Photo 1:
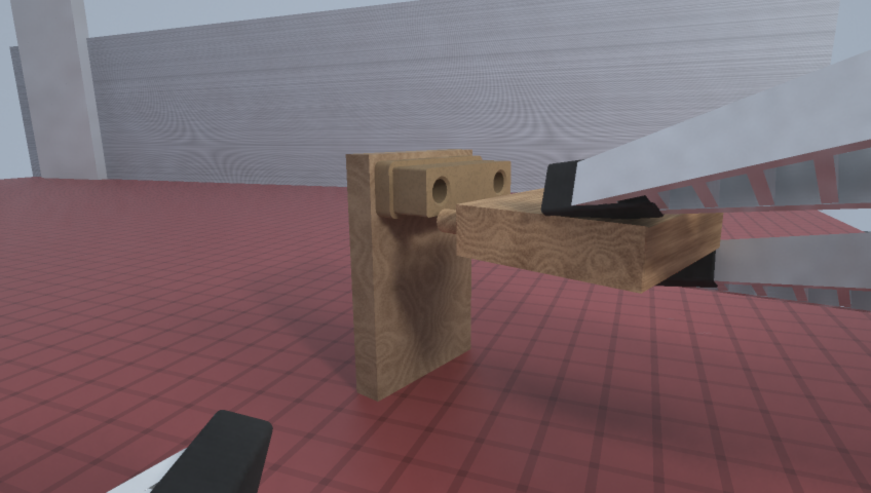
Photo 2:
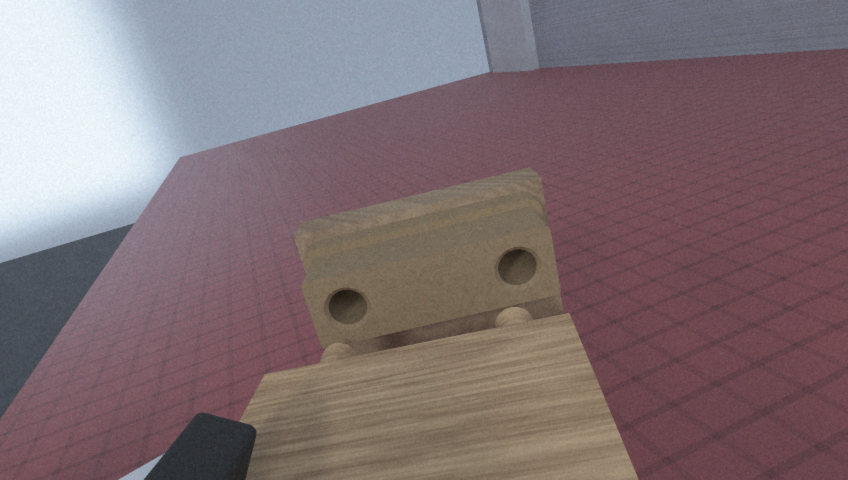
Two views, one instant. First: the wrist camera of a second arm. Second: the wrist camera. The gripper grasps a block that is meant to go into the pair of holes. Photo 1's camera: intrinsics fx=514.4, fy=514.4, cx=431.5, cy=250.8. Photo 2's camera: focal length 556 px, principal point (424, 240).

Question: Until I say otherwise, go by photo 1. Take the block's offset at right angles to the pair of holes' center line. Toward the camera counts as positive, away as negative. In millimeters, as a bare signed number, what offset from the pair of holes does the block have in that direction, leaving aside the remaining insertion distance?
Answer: 2.6
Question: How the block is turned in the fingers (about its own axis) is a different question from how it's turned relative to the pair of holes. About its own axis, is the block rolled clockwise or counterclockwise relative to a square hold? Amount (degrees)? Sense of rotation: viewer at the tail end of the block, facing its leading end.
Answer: counterclockwise, 30°
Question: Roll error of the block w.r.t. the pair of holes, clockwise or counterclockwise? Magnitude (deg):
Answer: counterclockwise, 1°
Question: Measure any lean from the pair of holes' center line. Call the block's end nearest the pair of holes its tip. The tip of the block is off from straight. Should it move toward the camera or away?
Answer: toward
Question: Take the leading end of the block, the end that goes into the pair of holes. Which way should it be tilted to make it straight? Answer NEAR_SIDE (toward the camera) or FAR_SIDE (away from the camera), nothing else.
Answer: NEAR_SIDE
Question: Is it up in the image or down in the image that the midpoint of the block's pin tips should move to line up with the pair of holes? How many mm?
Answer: up, 10.1 mm
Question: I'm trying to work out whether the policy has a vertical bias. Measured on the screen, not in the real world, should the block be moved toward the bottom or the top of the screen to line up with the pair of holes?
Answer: Top
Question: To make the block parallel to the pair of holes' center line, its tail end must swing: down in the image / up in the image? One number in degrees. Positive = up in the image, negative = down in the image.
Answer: 1
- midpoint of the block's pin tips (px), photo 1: (479, 212)
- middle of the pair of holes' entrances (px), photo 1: (473, 186)
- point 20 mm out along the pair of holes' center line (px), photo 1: (517, 189)
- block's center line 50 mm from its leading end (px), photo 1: (598, 227)
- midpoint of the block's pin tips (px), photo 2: (425, 340)
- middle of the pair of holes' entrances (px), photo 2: (432, 289)
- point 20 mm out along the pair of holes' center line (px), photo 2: (437, 330)
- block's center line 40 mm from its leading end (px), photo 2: (414, 467)
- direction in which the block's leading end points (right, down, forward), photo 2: [0.05, -0.35, 0.94]
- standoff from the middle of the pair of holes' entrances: 5.8 mm
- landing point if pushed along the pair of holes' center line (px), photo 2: (424, 328)
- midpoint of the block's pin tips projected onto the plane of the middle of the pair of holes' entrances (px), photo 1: (467, 211)
